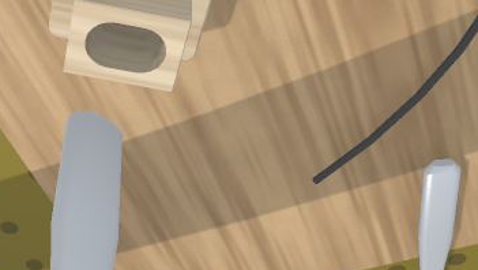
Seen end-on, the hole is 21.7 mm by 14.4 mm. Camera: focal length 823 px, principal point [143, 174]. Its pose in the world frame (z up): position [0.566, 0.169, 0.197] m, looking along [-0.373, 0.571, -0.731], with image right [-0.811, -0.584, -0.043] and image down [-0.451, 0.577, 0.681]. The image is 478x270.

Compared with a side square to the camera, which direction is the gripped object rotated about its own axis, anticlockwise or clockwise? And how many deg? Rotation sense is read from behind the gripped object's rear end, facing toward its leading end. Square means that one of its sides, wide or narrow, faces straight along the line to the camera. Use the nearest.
Clockwise, 23°
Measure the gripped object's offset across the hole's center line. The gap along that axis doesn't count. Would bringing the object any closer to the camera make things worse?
No
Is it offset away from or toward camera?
Away
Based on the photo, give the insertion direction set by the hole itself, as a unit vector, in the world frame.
[0.00, 0.00, -1.00]
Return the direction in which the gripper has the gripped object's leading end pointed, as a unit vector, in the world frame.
[-0.06, 0.15, -0.99]
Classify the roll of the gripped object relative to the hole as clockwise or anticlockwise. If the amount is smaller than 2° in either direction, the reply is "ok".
Clockwise
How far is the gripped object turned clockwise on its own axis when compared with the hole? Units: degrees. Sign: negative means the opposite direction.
+18
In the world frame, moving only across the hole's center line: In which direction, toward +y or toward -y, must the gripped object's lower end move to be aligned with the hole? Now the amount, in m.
-y, 0.0034 m
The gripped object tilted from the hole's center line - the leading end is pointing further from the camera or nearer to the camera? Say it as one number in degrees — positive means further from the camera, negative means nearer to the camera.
+9
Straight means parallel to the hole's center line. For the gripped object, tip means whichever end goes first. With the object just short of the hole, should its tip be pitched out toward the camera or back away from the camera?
Out toward the camera
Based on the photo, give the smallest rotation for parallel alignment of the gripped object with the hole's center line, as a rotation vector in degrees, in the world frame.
[-9, -3, 0]
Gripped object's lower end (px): [95, 121]
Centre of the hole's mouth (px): [125, 48]
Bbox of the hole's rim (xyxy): [84, 22, 166, 72]
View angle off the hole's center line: 34°
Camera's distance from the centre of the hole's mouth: 22.0 cm
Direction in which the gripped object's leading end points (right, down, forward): [0.00, -0.56, 0.83]
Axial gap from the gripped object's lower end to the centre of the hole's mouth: 0.0302 m
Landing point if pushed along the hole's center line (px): [105, 48]
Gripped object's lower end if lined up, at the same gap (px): [118, 120]
